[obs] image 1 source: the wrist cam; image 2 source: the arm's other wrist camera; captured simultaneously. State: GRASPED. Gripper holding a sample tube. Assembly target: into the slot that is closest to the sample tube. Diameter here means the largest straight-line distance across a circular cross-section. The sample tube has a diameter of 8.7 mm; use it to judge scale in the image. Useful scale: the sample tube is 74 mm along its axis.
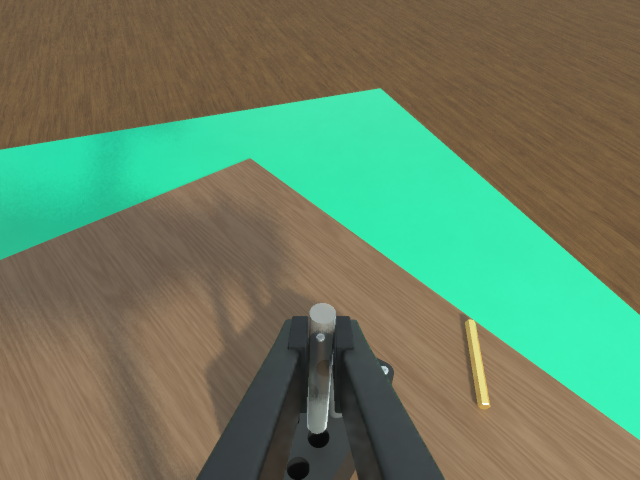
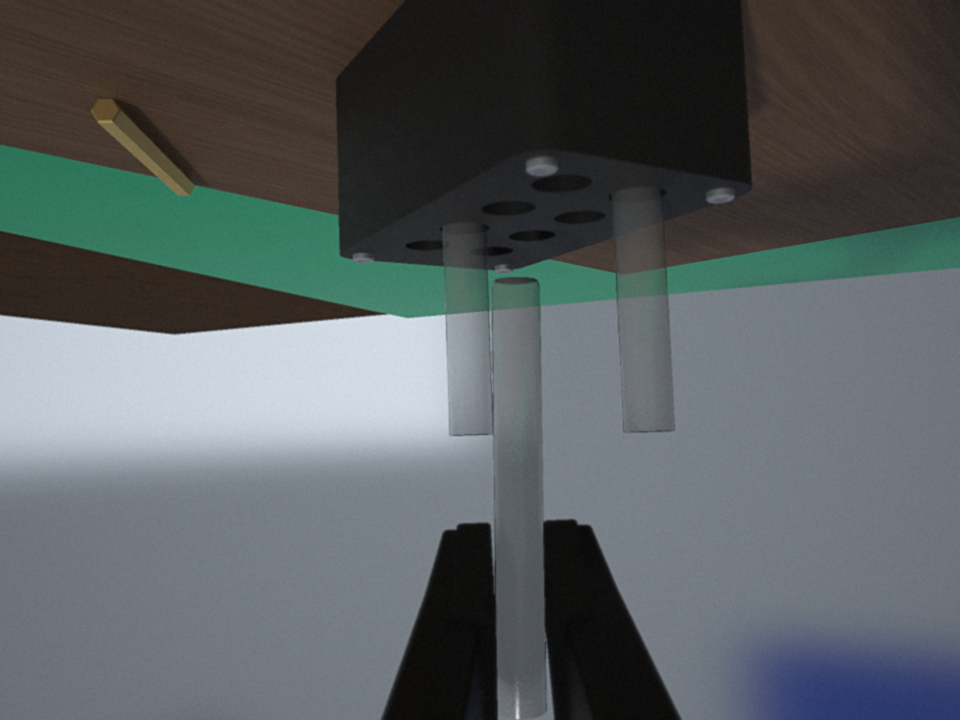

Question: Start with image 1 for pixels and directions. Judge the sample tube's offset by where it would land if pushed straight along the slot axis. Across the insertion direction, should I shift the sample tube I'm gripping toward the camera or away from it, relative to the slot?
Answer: I should shift it away from the camera.
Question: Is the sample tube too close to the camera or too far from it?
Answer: Too close
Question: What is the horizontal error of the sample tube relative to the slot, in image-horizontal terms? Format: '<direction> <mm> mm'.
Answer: left 1 mm
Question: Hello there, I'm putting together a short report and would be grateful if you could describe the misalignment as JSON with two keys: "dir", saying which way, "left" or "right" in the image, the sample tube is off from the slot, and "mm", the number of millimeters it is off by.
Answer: {"dir": "left", "mm": 1}
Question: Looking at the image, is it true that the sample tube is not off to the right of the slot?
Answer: Yes
